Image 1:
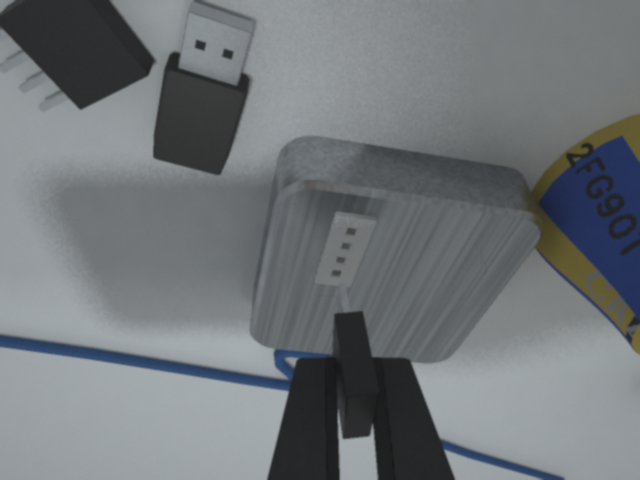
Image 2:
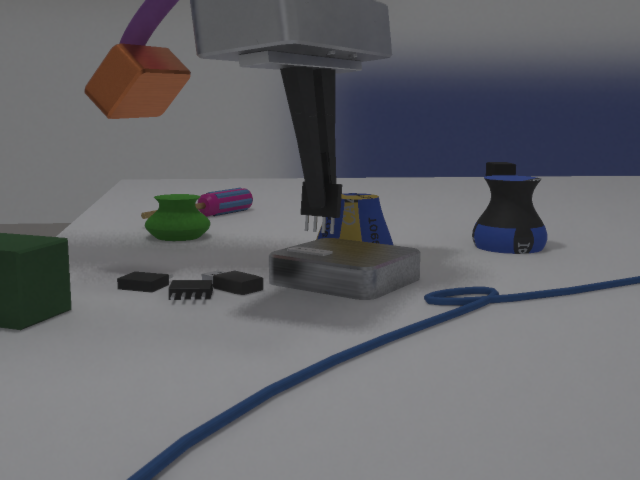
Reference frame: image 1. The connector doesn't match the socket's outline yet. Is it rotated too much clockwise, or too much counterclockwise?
It's rotated too much counterclockwise.
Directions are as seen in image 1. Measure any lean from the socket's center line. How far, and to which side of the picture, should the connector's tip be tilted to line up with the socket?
5.7° to the right
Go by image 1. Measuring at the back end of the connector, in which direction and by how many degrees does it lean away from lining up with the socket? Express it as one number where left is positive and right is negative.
-5.7°
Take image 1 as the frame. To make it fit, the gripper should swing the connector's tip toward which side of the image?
Right
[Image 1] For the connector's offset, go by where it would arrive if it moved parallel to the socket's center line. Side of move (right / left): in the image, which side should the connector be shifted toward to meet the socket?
Right
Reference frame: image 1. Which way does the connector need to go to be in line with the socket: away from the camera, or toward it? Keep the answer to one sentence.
It needs to go toward the camera.
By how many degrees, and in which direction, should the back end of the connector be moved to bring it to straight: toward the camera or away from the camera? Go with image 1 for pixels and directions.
1.9°, toward the camera
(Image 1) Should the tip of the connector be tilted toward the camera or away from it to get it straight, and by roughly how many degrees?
Away from the camera, 1.9°
